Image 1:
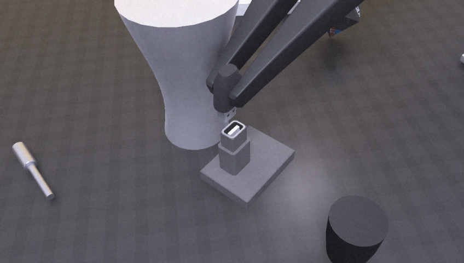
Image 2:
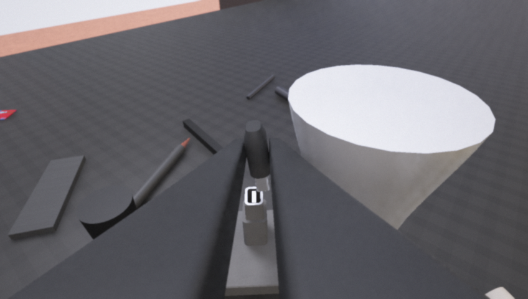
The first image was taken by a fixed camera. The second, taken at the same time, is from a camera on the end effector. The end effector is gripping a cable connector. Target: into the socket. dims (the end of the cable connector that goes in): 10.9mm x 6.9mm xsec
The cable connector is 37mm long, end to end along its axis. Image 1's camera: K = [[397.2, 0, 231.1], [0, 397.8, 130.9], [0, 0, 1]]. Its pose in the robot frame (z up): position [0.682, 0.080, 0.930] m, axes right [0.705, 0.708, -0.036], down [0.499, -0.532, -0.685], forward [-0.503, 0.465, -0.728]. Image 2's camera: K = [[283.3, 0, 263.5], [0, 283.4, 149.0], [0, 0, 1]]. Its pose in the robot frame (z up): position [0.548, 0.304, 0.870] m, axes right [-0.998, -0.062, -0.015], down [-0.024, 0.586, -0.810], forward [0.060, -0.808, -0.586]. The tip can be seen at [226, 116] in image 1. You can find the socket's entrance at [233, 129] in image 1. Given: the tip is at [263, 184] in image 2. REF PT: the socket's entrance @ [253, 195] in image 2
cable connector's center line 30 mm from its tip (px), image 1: [227, 79]
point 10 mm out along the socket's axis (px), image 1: [232, 117]
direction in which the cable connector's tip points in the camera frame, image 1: [-0.04, 0.62, 0.78]
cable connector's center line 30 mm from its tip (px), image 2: [255, 137]
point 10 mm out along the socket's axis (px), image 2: [253, 182]
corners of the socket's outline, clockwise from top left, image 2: [247, 188], [260, 188], [260, 203], [247, 203]
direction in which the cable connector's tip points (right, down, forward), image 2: [0.12, 0.81, 0.57]
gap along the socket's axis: 8.0 mm
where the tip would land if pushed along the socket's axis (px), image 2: [263, 195]
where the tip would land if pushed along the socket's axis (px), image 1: [226, 125]

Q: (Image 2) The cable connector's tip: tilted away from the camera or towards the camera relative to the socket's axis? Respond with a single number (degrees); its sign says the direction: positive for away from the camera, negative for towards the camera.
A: -1

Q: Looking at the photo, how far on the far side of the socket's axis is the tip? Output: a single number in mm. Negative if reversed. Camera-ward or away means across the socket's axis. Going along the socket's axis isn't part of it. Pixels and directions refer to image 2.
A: 0.0

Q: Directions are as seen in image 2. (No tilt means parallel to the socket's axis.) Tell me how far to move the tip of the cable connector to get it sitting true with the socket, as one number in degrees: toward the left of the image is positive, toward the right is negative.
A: 6°

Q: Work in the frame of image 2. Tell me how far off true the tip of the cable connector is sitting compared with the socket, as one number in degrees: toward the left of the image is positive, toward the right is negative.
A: -6°

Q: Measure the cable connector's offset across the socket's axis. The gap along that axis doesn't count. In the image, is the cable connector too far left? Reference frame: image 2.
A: No

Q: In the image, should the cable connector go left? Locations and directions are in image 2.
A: Yes

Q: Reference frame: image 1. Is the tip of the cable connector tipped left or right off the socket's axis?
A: left
